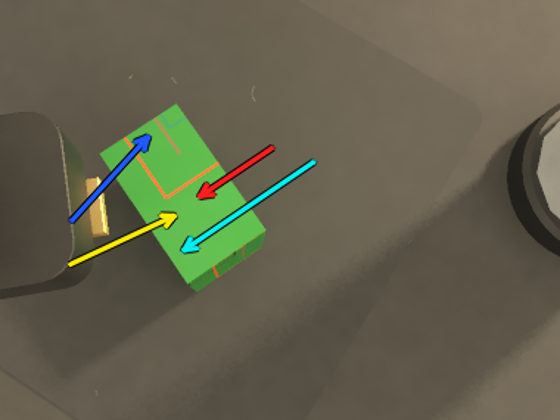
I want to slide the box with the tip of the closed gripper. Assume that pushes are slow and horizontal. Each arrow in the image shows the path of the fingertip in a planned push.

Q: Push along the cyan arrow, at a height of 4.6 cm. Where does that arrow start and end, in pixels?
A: From (313, 162) to (184, 250)

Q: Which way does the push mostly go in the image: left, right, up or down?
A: left

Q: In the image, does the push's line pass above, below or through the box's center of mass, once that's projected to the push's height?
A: Below it

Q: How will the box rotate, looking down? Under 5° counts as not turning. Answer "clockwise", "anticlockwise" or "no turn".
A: clockwise
